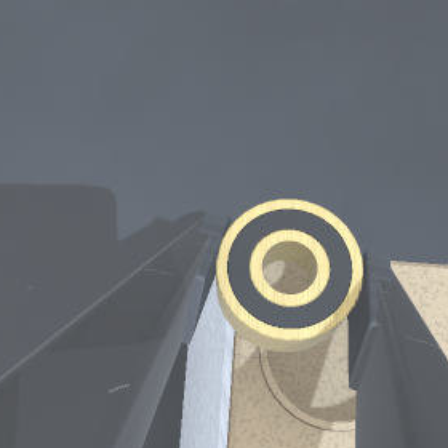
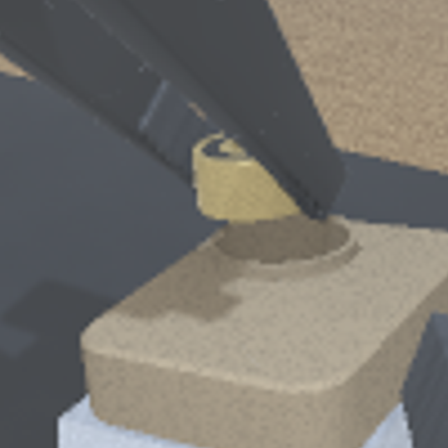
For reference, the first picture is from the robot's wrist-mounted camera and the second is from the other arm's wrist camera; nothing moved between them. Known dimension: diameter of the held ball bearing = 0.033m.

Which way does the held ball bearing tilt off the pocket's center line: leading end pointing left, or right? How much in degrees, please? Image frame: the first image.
Right, 1°
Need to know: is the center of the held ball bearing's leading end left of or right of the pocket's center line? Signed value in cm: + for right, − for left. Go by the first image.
-1.31
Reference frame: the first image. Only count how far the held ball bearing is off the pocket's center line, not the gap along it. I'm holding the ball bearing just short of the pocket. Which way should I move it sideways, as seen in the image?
Right.
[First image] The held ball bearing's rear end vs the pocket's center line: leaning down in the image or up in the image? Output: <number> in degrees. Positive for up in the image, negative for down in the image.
0
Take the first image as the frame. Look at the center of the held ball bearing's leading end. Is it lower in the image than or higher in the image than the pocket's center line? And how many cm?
Higher, 1.55 cm
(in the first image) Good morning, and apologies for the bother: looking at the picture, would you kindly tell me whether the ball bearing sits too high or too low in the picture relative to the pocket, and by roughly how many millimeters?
Too high, by 15.5 mm
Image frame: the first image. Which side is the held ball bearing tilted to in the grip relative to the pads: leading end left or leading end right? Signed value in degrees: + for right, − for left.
1
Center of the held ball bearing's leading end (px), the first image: [283, 284]
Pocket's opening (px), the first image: [337, 350]
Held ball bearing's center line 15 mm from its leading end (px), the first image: [289, 268]
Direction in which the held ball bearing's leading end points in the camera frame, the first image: [0.02, 0.30, 0.95]
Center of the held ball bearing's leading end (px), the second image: [258, 199]
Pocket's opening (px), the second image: [282, 237]
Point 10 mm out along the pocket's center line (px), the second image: [279, 200]
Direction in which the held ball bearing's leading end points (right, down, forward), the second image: [0.16, 0.92, 0.36]
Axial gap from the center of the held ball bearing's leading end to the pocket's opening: 0.37 cm
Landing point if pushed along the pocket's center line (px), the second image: [259, 212]
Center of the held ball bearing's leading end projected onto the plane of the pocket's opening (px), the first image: [282, 288]
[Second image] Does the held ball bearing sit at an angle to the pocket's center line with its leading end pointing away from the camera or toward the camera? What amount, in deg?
Toward, 1°
